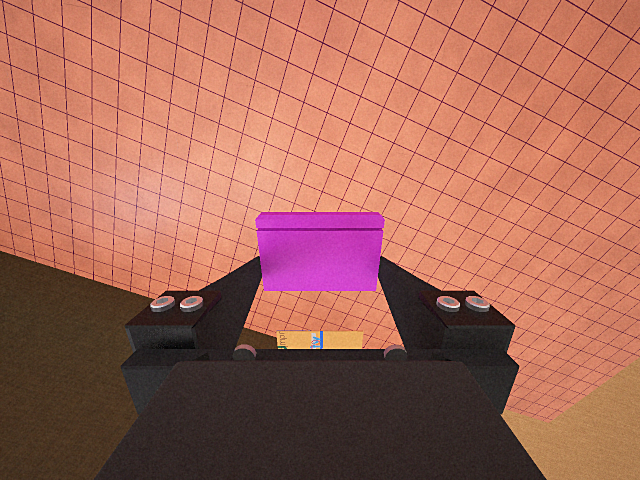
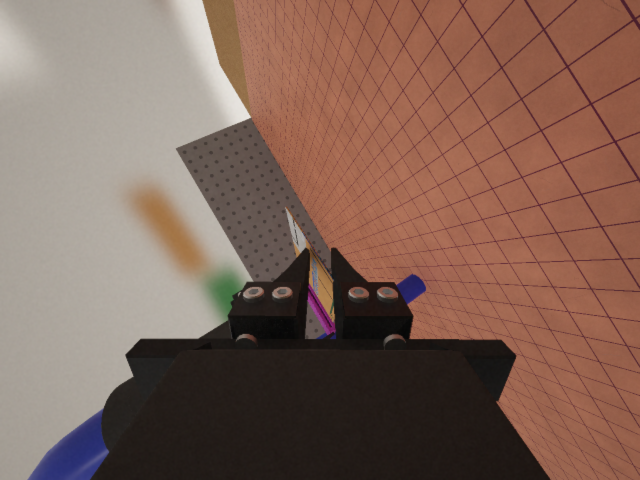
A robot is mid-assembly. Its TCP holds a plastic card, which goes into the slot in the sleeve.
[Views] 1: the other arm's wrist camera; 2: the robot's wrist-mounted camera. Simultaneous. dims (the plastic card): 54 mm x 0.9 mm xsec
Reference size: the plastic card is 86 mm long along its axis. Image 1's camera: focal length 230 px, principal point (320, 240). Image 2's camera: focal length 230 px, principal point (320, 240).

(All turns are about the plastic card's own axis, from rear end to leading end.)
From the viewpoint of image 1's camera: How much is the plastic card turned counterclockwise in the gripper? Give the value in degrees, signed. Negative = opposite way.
-31
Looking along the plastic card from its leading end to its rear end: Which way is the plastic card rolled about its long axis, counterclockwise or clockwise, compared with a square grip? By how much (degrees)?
clockwise, 31°
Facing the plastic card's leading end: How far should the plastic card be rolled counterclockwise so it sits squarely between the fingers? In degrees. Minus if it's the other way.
+31
